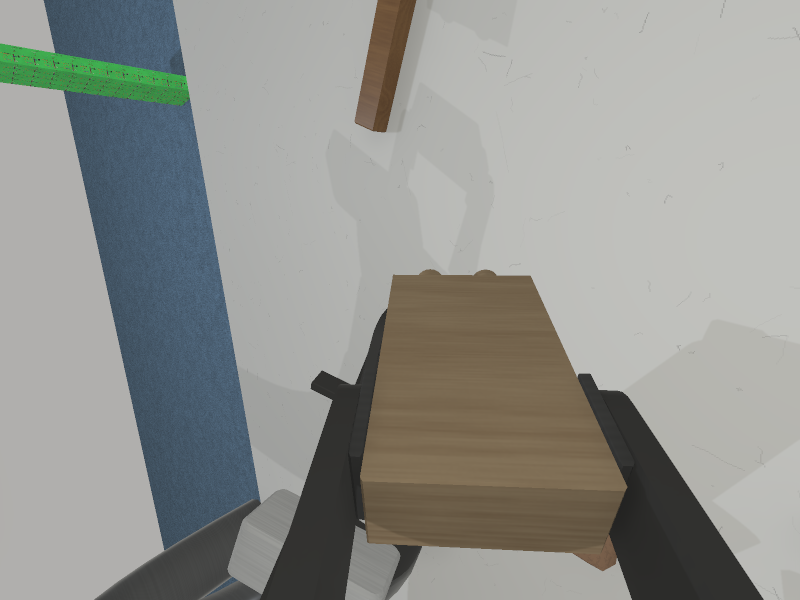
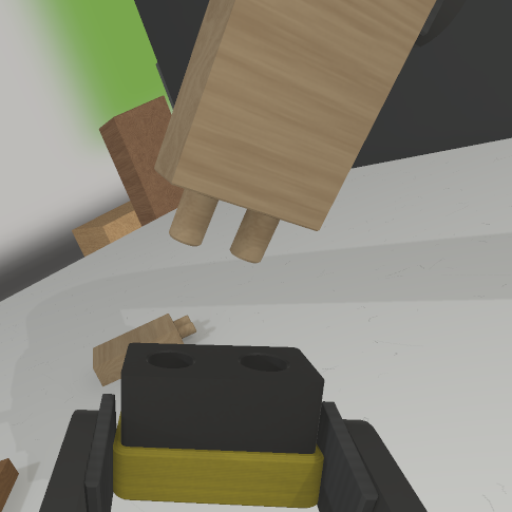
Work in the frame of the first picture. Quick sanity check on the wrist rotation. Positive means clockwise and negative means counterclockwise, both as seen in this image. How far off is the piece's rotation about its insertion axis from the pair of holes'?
-17°

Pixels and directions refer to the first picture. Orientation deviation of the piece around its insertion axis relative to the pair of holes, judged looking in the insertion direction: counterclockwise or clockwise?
counterclockwise

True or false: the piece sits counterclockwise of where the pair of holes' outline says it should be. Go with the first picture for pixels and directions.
True.

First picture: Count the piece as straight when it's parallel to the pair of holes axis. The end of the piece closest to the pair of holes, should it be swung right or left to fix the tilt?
It should be swung right.

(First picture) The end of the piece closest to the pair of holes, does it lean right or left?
It leans left.

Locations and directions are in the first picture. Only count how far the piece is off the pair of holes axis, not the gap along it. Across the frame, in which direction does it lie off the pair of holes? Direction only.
right

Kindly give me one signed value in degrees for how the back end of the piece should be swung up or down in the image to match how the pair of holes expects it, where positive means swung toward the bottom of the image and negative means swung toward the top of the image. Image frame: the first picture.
-13°

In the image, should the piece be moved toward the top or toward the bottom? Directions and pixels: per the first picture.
Bottom

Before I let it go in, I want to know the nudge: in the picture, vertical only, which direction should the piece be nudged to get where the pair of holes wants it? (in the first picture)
Down
